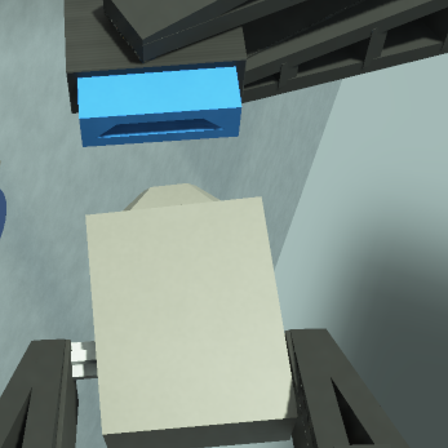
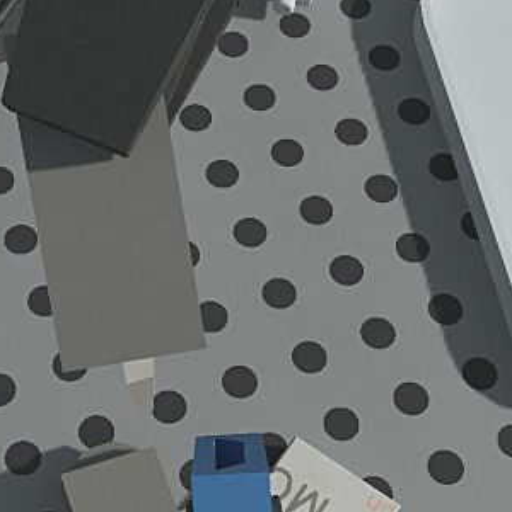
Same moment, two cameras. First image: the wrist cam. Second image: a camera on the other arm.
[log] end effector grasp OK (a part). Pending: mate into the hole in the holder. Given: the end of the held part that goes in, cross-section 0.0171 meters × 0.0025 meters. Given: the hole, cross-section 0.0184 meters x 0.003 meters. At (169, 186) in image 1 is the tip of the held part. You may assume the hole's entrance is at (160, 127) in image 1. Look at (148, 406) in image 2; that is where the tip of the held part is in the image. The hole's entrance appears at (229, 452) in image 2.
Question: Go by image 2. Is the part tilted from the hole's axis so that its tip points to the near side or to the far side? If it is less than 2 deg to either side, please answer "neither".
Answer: neither
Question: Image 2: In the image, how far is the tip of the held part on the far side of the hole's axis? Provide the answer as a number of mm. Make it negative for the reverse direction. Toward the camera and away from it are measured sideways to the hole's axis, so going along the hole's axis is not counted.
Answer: -1
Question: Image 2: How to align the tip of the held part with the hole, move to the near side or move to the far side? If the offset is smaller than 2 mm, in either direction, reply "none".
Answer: none
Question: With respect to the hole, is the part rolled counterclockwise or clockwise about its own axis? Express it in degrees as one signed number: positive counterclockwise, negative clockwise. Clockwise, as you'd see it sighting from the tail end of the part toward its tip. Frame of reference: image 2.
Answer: 2.3
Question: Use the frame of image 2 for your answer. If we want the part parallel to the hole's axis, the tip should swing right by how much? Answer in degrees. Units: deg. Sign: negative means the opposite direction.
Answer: -5.6
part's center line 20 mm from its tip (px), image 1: (185, 318)
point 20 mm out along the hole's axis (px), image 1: (171, 252)
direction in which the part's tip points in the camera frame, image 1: [-0.06, -0.89, 0.46]
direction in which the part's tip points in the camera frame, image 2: [0.17, 0.98, 0.08]
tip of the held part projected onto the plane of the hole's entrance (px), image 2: (151, 458)
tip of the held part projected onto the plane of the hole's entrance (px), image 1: (166, 157)
